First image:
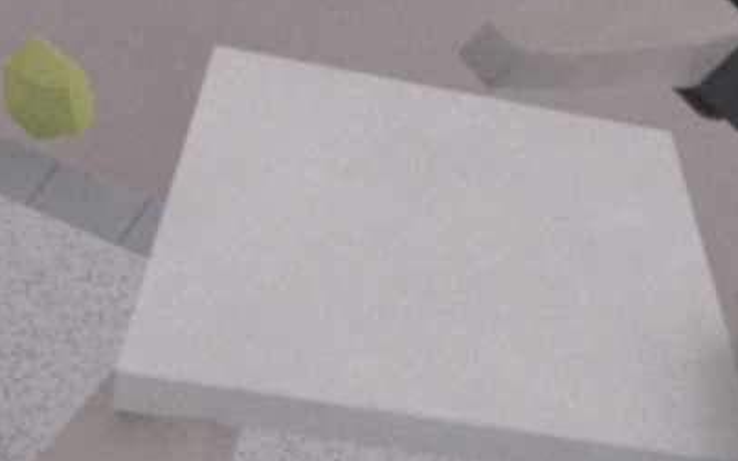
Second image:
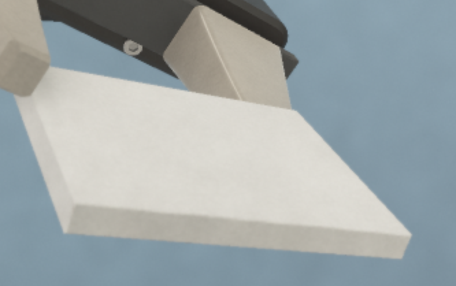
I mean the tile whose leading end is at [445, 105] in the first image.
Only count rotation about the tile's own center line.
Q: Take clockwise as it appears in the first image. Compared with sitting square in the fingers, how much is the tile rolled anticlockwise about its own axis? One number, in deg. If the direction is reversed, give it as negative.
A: -15
